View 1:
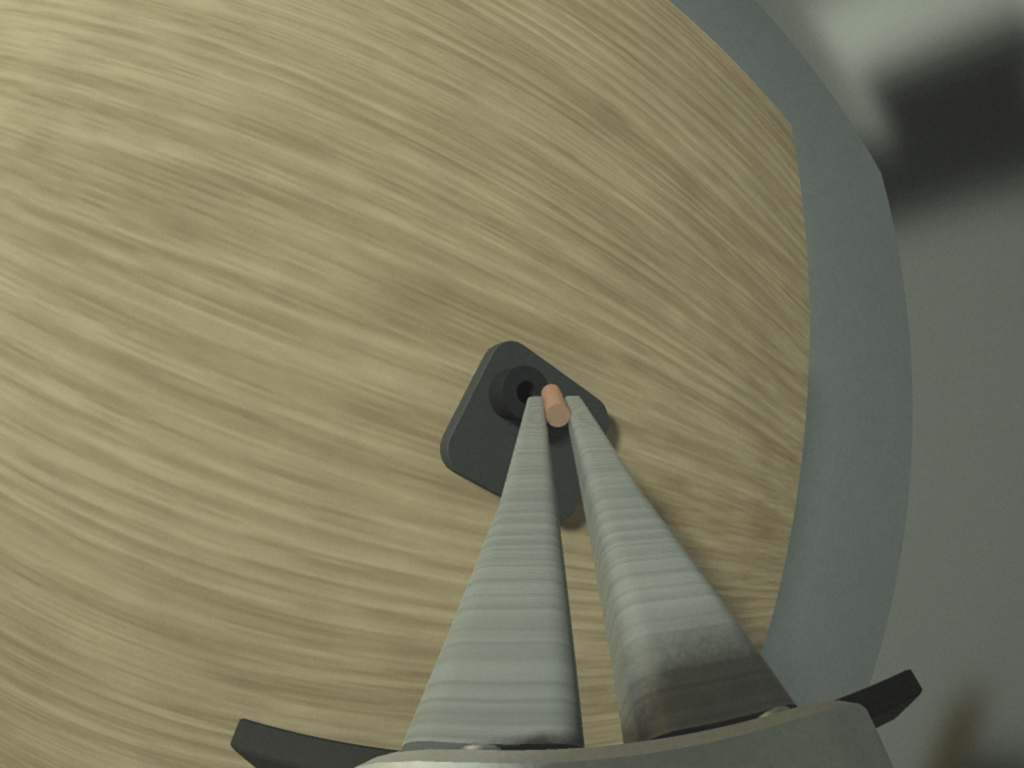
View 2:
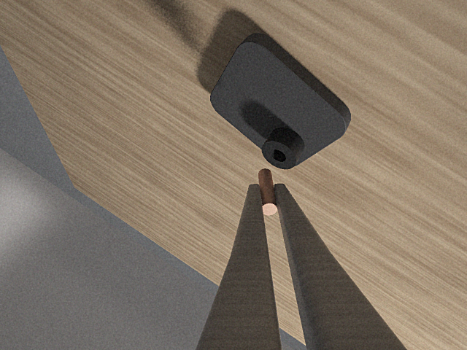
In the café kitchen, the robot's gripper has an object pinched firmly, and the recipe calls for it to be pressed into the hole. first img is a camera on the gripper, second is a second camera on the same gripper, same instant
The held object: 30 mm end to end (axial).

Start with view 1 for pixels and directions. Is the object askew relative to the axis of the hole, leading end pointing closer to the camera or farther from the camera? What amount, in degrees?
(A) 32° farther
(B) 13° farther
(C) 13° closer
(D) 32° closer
A
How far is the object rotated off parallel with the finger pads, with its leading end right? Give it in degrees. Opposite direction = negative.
0
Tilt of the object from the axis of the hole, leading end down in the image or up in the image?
Up
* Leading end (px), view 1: [551, 394]
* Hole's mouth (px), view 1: [526, 392]
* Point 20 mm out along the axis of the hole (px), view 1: [553, 387]
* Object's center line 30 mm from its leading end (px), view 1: [558, 415]
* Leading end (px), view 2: [264, 174]
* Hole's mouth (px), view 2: [278, 155]
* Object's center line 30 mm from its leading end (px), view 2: [269, 209]
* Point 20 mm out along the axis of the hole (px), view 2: [263, 179]
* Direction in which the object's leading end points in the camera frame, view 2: [0.00, -0.58, 0.82]
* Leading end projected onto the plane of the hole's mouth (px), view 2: [278, 153]
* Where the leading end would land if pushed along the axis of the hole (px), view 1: [527, 397]
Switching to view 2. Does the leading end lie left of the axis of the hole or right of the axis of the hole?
Left
